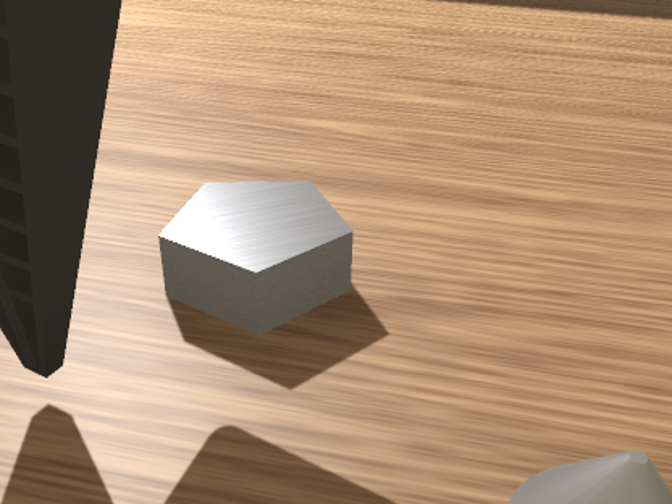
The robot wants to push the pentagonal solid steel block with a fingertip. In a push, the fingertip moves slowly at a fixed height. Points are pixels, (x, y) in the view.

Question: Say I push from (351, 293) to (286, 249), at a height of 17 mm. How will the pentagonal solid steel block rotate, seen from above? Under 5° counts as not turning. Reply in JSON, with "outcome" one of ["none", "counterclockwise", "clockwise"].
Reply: {"outcome": "none"}
